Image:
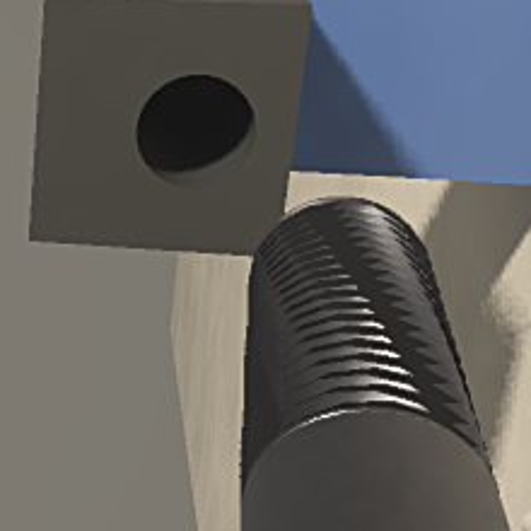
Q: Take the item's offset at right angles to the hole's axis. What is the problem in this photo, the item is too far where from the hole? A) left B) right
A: B

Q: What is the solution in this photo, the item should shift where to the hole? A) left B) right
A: A

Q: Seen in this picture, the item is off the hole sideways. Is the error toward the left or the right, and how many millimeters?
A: Toward the right, 10.2 mm

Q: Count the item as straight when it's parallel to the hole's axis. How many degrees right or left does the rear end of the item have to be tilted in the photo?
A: 5° right.

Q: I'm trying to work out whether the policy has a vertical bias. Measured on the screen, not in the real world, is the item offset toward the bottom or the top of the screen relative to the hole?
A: Top

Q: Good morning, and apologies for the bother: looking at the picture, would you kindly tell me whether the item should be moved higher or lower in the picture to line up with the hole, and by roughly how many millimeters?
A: Lower, by 2.5 mm

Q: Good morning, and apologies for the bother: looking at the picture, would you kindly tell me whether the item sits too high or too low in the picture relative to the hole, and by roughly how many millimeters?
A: Too high, by 2.5 mm
